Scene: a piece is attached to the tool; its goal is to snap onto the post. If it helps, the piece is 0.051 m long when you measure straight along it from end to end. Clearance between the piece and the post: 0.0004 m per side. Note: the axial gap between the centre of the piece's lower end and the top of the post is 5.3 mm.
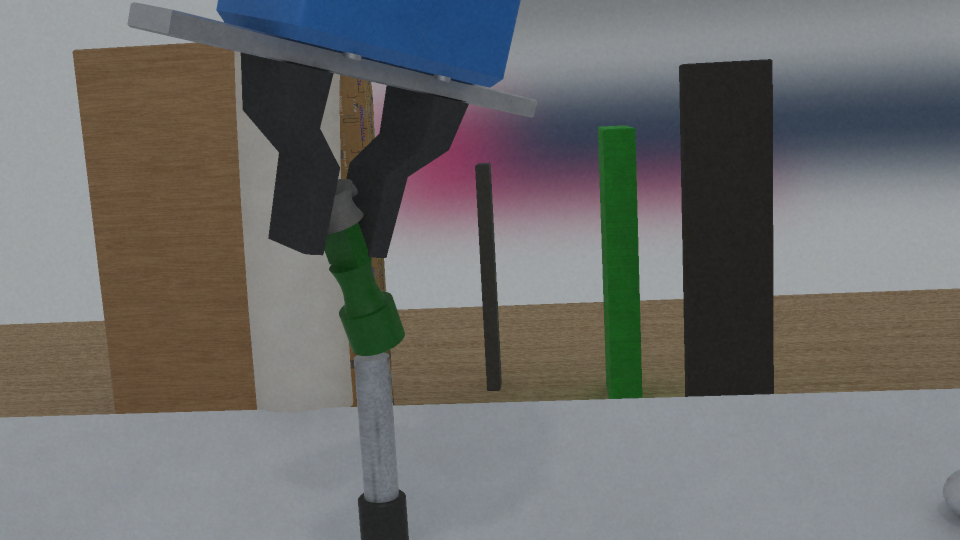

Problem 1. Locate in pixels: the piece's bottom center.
x=378, y=341
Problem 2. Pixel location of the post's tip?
x=371, y=356
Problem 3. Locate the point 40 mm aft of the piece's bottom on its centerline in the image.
x=337, y=225
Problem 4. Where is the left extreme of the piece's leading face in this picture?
x=352, y=349
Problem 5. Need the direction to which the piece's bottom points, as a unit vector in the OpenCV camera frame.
[0.26, 0.88, 0.40]
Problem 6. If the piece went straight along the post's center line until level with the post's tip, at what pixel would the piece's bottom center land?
x=380, y=358
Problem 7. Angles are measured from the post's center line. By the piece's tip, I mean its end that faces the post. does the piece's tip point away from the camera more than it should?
yes
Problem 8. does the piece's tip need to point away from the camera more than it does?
no
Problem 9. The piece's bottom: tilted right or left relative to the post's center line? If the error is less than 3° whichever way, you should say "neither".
right
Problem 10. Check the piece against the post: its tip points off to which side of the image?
Right
